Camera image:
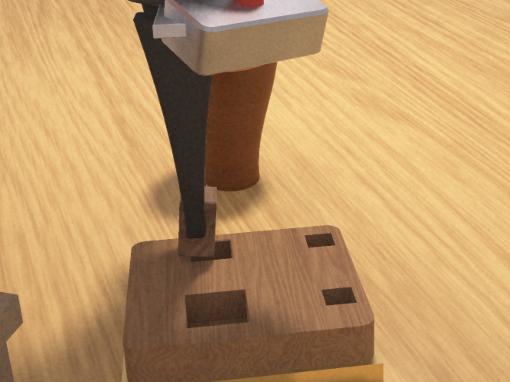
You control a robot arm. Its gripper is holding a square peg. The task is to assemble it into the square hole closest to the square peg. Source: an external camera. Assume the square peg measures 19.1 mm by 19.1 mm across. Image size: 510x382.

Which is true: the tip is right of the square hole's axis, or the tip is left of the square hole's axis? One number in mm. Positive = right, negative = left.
-7.9

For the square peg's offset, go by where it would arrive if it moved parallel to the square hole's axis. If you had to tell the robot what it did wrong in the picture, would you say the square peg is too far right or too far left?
I'd say it's too far left.

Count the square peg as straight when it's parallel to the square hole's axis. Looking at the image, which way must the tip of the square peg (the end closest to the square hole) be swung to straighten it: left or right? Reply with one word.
right

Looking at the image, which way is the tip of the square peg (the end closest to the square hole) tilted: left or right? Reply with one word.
left

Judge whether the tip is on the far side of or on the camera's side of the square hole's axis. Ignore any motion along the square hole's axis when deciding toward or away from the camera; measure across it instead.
Camera's side

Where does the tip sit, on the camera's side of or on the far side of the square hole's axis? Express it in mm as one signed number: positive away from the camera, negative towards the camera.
-3.1

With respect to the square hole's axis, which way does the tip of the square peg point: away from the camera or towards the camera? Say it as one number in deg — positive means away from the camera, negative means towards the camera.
3

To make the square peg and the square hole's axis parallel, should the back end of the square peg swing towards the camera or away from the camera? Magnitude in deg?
Away, 3 degrees
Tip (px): x=196, y=248
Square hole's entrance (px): x=211, y=250
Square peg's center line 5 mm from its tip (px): x=196, y=240
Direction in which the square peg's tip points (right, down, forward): [-0.08, 0.93, 0.37]
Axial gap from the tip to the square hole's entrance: 3.6 mm
